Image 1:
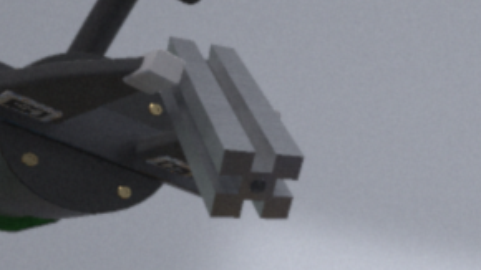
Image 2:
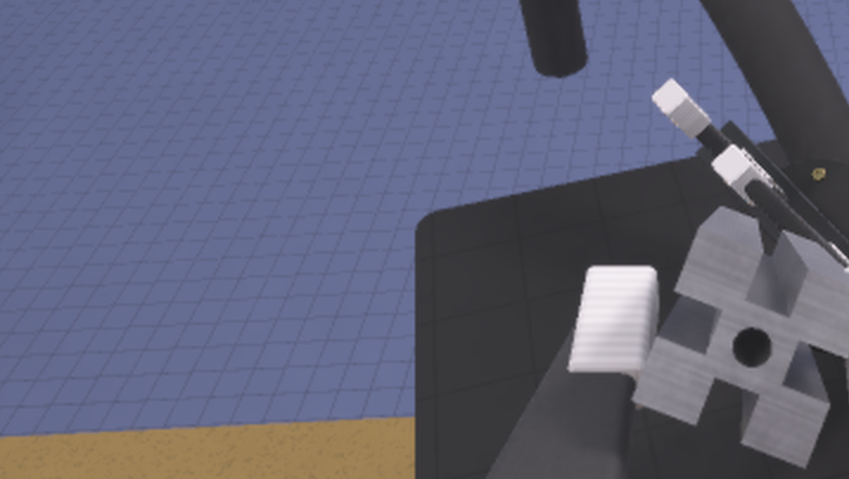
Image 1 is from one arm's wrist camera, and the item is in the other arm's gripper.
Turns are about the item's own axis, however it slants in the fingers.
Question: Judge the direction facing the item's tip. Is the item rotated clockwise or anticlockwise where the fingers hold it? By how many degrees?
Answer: Anticlockwise, 21°
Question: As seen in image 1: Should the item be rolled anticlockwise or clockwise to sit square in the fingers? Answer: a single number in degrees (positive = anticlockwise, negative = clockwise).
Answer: -21
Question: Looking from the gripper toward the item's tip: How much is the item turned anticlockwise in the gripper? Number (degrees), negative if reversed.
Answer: -21
